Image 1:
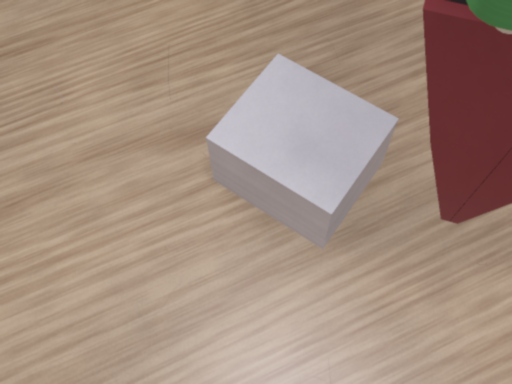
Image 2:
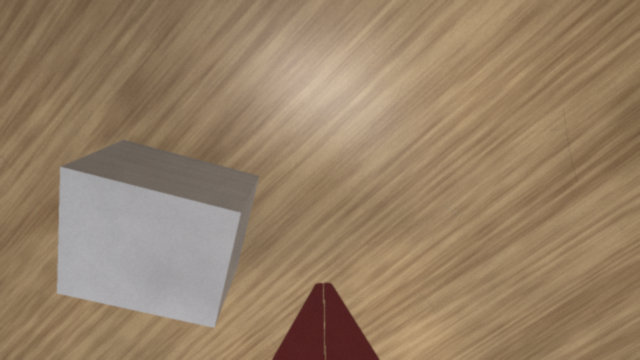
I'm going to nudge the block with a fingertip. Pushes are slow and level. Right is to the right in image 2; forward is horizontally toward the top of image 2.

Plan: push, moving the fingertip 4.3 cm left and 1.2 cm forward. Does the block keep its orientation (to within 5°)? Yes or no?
Yes

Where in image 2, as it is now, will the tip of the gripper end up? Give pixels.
(196, 257)

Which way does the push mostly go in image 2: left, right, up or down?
left

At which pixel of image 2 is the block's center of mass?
(167, 229)

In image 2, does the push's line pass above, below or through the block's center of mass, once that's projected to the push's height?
Through it

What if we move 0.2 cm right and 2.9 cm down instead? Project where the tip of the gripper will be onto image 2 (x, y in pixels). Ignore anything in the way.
(326, 243)

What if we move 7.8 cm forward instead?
(324, 48)

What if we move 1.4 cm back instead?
(323, 319)
